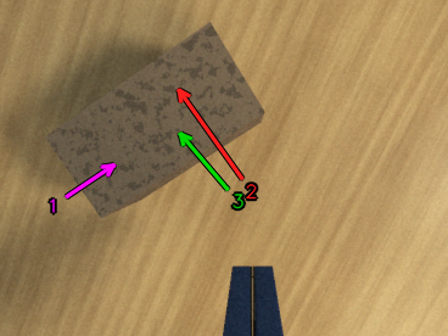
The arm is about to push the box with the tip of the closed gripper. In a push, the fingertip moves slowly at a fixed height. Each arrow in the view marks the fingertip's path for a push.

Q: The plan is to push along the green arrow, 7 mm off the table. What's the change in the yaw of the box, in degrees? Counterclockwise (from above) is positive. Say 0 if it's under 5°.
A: 0
